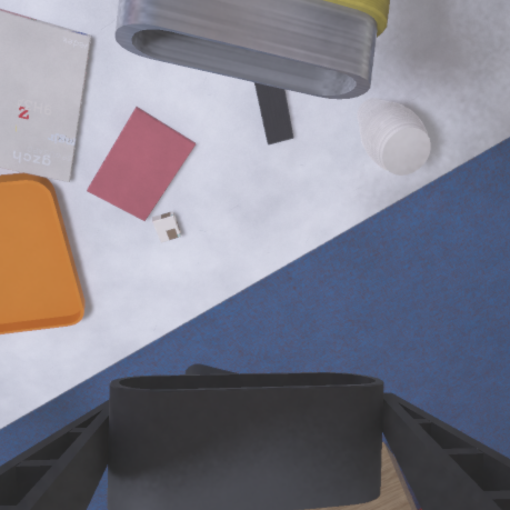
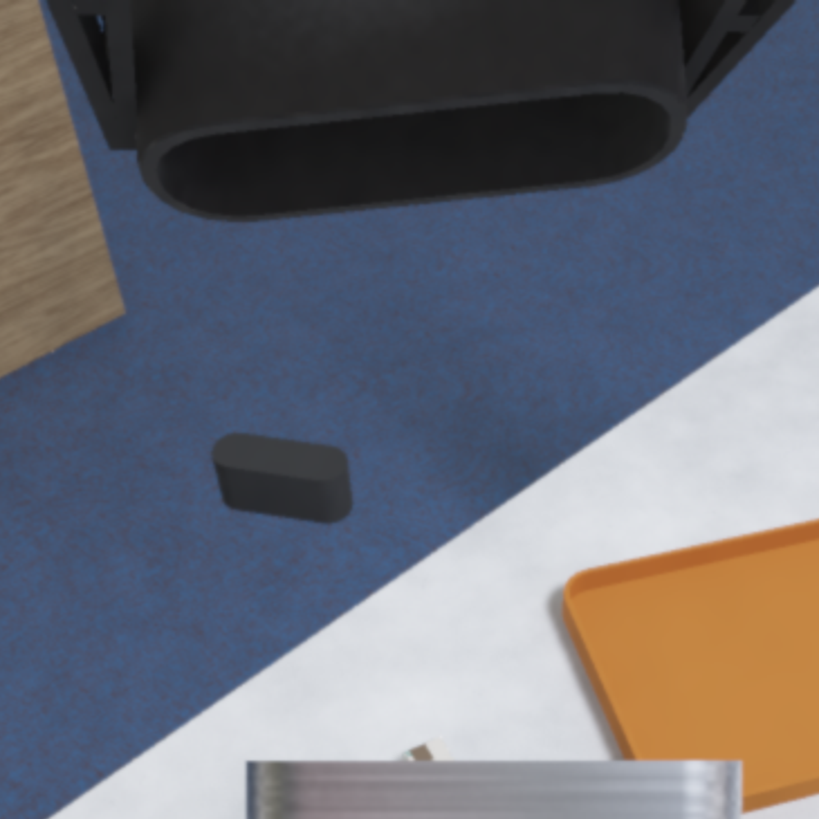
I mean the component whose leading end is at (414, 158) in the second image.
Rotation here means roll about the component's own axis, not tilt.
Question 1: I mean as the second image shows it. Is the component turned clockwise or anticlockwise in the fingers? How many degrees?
anticlockwise, 17°

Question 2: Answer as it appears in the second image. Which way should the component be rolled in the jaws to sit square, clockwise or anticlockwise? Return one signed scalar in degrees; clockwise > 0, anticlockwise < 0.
17

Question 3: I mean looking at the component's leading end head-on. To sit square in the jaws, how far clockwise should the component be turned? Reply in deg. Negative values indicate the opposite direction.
17
